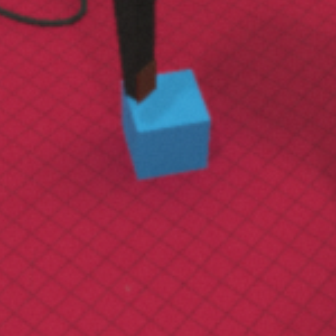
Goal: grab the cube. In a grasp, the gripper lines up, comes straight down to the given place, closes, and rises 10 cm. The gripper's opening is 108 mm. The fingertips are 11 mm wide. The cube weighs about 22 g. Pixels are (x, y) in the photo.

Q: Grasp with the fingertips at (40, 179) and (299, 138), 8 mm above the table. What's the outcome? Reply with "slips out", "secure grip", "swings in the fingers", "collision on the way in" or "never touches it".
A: secure grip
